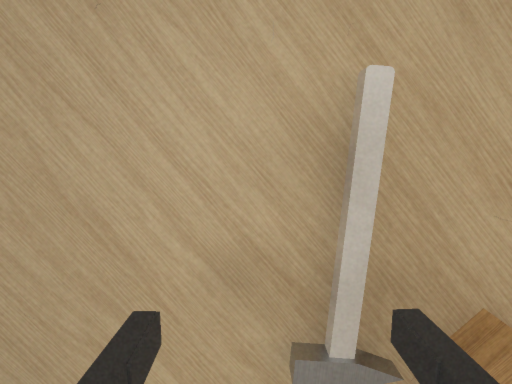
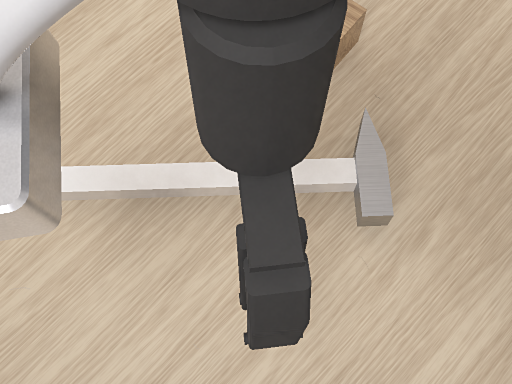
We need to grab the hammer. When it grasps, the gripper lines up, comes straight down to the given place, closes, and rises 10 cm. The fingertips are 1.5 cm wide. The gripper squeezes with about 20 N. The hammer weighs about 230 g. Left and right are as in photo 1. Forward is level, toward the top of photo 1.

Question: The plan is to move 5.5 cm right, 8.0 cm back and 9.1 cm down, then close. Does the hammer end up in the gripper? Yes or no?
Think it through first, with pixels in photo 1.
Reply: Open fingertips: (276, 357) and (406, 355)
Their height above the table: 0.9 cm
Way in: clear.
The fingers overlap it by 1.1 cm from their tips.
Width at the pads: 6.1 cm
Once gripped, the pads press on it about 15° from head-on.
Weight: about 230 g
Center of mass: (337, 345), 0.9 cm horizontally from the middle of where it's gripped
The pads can hold that.
Answer: Yes

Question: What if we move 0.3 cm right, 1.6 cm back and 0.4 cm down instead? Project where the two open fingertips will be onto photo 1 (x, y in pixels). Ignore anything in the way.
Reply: (171, 355) and (391, 353)

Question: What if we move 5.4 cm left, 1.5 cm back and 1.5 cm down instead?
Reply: (54, 339) and (259, 337)

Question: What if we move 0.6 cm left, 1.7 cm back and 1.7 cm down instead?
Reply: (160, 340) and (360, 338)

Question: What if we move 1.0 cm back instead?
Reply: (162, 348) and (389, 346)
